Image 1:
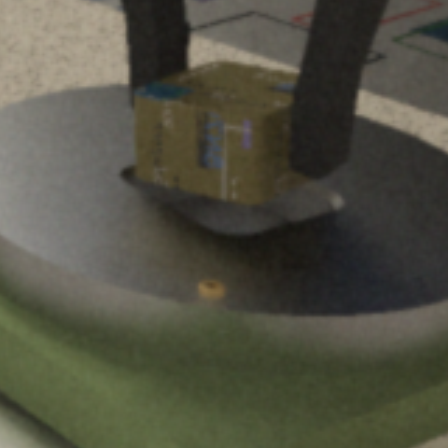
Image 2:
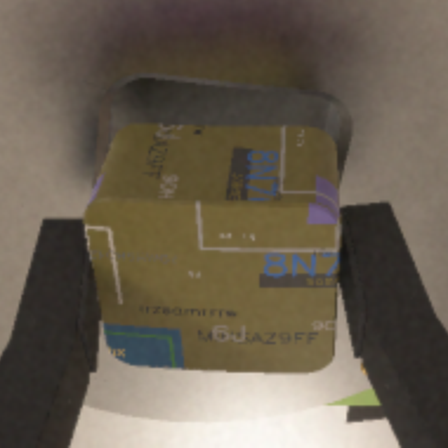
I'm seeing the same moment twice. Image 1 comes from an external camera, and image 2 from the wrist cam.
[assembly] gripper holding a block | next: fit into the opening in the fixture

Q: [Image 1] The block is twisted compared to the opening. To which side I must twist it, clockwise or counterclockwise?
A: Clockwise
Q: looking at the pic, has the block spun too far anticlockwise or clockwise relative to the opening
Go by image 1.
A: anticlockwise
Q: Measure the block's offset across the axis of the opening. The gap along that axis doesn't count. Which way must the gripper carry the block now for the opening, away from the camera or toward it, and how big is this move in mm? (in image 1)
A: Away from the camera, 2 mm.
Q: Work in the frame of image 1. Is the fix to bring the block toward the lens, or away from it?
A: Away from the lens, 2 mm.
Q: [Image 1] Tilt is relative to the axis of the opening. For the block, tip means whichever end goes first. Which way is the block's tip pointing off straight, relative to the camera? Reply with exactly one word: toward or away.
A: toward
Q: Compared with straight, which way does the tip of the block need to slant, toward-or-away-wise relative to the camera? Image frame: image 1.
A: Away from the camera
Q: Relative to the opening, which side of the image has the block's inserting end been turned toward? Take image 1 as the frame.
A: Right
